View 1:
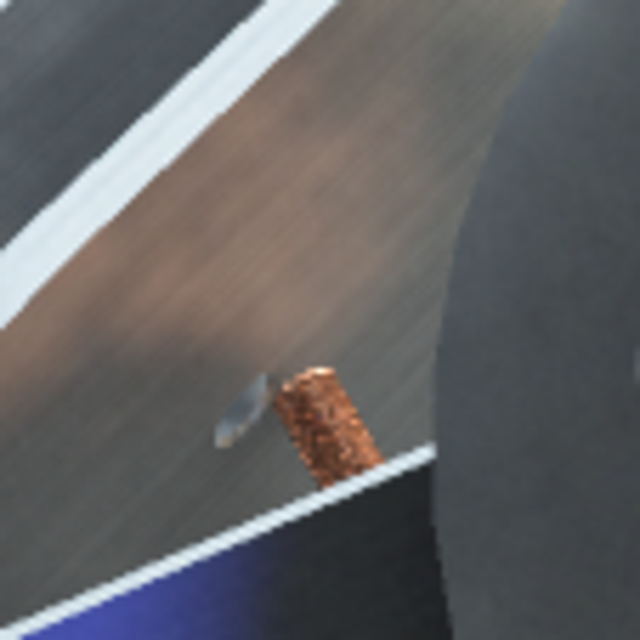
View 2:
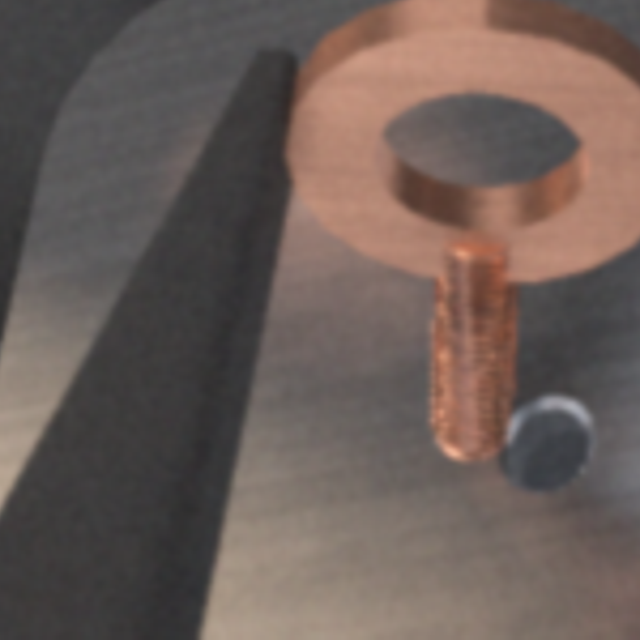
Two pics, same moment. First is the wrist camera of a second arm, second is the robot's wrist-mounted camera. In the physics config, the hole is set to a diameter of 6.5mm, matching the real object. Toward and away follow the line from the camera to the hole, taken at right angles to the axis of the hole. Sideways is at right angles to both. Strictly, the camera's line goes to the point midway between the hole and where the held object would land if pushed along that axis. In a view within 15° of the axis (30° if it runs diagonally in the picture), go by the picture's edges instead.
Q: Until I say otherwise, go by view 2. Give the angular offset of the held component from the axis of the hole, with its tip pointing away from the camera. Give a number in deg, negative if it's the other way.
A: 11
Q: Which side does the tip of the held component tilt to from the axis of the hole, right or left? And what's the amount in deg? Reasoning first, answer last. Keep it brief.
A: Tip at (471, 426)
30 mm back along its center line: (480, 170)
If it were straight, that would be at (311, 185)
The difference has a component of 148.4 px right
At about 15.07 px/mm, that's 148.4 / 15.07 = 9.8 mm
Its tail end leans asin(9.8 / 30) = 19° that way, so its tip points left
So: Left, 19°
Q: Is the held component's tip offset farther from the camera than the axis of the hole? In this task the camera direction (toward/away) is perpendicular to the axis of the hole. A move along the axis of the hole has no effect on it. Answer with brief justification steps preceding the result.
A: View 2: tip at (471, 426), hole at (546, 444)
View 1: tip at (303, 388), hole at (245, 410)
Let g be the gap along the axis, d the offset away from view 2's camera, and s the offset to the right in view 2
s ≈ -3.9 mm
In view 2 it looks 4.0 mm out along the axis: 0.59 g + 0.81 d + 0.02 s = 4.0
In view 1 it looks 2.6 mm out along the axis: 0.95 g + 0.31 d + 0.04 s = 2.6
Solving: g = 1.7 mm, d = 3.8 mm
So: Yes
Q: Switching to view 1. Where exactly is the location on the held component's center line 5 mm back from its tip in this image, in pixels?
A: (330, 436)
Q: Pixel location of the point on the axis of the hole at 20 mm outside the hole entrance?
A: (432, 557)
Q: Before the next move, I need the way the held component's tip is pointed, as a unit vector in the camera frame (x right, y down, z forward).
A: [-0.43, -0.81, 0.40]
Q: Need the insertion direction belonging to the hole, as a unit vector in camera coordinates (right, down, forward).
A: [-0.74, -0.60, 0.30]
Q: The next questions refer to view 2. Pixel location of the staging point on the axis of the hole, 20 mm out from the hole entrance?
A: (447, 288)
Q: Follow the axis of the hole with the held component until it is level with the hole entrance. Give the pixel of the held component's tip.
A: (479, 438)
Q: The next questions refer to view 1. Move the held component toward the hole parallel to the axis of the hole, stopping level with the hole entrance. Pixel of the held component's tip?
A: (288, 376)
